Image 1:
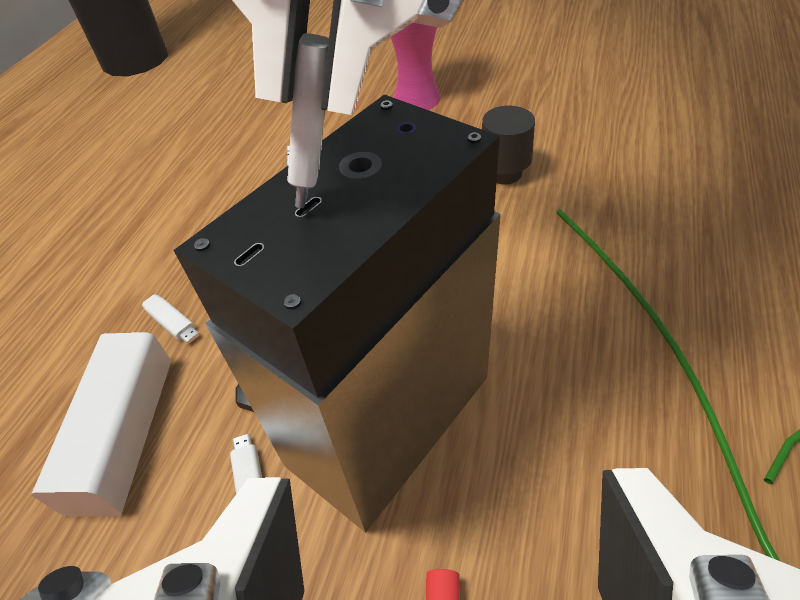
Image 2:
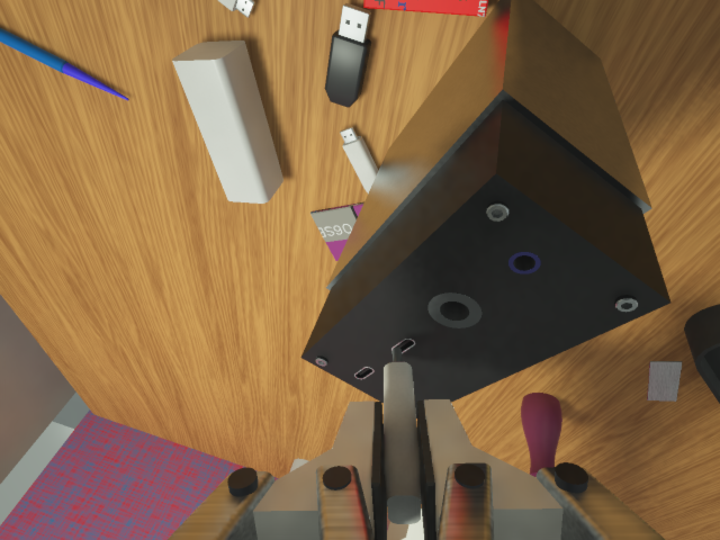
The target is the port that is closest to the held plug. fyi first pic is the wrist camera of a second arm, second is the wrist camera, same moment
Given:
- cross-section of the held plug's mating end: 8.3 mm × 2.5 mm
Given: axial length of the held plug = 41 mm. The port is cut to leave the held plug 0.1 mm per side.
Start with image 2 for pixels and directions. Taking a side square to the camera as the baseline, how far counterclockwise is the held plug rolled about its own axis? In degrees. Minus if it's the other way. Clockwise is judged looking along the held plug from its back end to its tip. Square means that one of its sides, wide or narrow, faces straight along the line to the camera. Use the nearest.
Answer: 0

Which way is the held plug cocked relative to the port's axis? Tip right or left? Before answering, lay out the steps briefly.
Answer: Tip at [397, 357]
30 mm back along its center line: [401, 456]
If it were straight, that would be at [369, 467]
The difference has a component of 27.9 px right
At about 4.58 px/mm, that's 27.9 / 4.58 = 6.1 mm
Its back end leans asin(6.1 / 30) = 12° that way, so its tip points left
Final answer: Left

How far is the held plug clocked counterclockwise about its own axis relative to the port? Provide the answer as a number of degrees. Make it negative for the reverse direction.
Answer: 37

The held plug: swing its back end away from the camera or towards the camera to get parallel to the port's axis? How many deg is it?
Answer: 15° away

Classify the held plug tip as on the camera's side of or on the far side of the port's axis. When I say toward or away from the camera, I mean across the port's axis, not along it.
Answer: Far side
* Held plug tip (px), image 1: [301, 201]
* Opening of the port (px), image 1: [308, 206]
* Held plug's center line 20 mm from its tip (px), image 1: [307, 130]
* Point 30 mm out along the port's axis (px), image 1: [283, 109]
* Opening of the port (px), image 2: [403, 346]
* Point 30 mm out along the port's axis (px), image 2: [377, 452]
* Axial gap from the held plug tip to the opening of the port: 3.2 mm
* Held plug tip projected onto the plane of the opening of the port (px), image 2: [399, 348]
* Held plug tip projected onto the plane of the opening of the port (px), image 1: [303, 210]

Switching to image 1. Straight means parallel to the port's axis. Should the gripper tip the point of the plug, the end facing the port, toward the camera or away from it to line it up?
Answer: Away from it

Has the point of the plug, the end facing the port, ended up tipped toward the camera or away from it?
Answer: Toward the camera
